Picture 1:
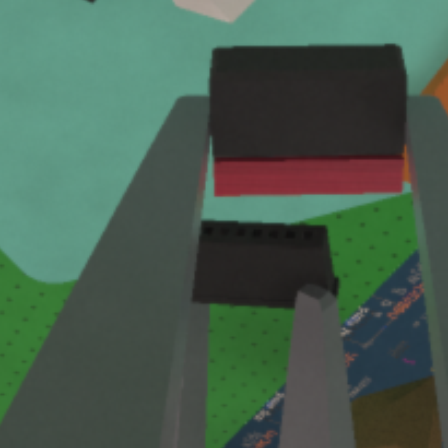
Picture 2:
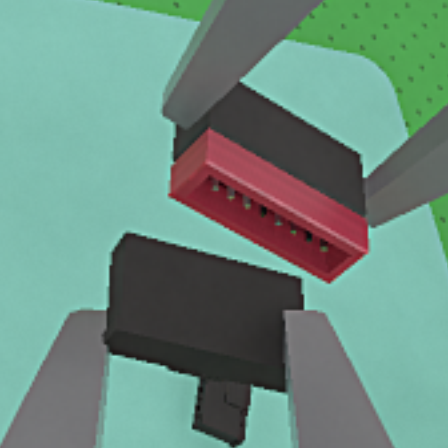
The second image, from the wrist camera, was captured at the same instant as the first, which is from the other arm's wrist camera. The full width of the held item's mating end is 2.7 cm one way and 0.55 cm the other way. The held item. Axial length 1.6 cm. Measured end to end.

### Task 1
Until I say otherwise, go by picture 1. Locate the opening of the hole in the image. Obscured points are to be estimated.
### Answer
[308, 177]
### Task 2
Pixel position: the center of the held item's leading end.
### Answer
[249, 232]
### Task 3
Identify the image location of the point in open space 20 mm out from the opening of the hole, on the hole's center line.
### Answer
[308, 266]
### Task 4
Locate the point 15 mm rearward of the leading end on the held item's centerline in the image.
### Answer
[261, 290]
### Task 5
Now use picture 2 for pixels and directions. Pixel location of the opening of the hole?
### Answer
[270, 226]
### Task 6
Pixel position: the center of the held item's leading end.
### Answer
[207, 263]
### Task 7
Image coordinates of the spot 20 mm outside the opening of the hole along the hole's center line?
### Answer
[270, 330]
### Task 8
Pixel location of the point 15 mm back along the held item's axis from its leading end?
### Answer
[208, 357]
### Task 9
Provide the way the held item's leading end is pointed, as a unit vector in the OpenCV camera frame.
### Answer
[0.00, -0.74, 0.67]
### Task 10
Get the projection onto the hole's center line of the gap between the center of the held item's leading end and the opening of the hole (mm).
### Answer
12.8 mm
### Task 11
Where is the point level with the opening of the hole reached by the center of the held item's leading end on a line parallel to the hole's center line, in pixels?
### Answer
[211, 199]
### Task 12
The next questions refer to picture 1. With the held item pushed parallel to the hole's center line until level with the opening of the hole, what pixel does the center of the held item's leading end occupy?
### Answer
[247, 174]
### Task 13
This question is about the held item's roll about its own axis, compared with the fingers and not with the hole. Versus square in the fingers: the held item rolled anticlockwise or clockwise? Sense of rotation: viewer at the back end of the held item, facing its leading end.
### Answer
Clockwise
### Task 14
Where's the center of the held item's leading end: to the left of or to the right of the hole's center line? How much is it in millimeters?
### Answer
Left, 10.4 mm
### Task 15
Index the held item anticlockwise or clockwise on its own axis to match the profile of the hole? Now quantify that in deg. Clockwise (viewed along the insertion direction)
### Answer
Clockwise, 11°
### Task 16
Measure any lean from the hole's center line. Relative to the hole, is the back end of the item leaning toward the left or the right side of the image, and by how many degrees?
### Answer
Toward the right side, 7 degrees
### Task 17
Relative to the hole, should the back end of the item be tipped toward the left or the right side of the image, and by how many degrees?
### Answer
Toward the left side, 7 degrees
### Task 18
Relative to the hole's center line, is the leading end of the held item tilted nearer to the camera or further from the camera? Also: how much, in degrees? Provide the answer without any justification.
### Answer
Nearer, 5°
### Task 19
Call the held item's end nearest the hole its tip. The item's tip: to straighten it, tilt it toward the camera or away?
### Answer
Away, by 5°.
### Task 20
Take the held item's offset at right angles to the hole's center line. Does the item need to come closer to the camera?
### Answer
Yes.
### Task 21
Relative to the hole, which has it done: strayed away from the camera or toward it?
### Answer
away
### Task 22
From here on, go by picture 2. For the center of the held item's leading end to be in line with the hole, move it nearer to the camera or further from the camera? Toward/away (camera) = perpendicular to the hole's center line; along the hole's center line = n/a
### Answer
Further
